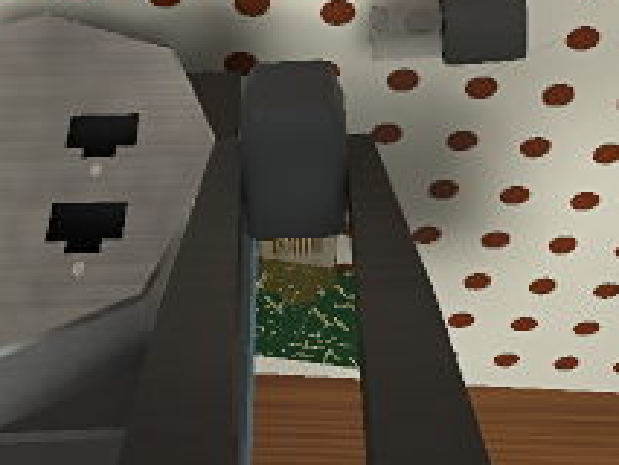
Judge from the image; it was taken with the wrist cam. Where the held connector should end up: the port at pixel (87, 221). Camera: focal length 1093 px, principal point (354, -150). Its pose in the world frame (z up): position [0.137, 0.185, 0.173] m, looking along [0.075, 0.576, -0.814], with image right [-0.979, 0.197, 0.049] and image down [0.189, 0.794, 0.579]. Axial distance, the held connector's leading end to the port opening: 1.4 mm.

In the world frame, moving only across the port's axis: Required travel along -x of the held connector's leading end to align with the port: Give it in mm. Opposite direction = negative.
-33.7
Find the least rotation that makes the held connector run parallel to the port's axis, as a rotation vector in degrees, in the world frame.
[-4, 1, 0]
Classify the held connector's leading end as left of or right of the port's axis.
Right
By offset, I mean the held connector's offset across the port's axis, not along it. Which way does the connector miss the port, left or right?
right
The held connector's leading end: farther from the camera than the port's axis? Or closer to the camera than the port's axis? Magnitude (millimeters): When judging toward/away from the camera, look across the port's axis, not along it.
Closer, 17.8 mm
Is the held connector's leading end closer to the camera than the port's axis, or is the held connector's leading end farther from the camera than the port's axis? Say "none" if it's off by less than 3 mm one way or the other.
Closer
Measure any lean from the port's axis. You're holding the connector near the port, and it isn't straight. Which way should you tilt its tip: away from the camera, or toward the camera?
away
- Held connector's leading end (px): (298, 273)
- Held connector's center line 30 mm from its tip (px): (293, 136)
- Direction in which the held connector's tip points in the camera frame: [0.00, 0.85, 0.52]
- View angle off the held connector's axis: 37°
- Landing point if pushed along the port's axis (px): (298, 278)
